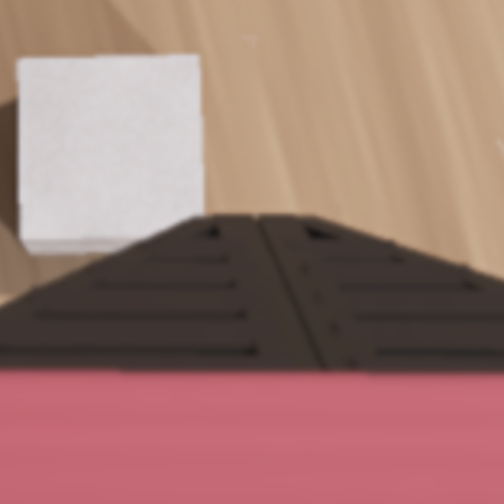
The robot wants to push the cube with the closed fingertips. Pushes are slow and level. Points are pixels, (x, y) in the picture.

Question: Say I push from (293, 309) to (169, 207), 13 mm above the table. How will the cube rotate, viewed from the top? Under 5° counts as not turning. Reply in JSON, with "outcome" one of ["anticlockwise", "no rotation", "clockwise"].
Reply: {"outcome": "no rotation"}

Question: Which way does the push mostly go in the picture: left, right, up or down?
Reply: left
